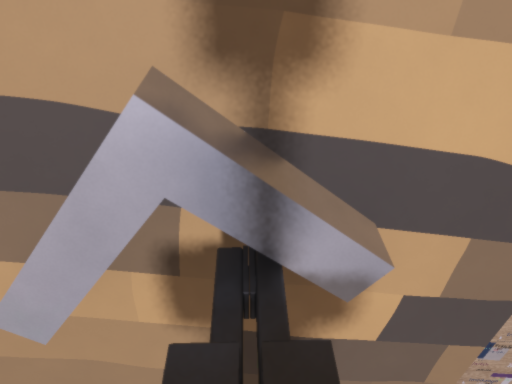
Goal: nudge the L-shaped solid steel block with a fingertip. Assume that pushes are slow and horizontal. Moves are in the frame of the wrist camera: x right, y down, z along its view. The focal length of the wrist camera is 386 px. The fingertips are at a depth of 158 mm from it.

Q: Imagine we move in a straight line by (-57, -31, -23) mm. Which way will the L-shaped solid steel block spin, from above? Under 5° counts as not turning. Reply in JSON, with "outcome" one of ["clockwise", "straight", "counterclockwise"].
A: {"outcome": "straight"}
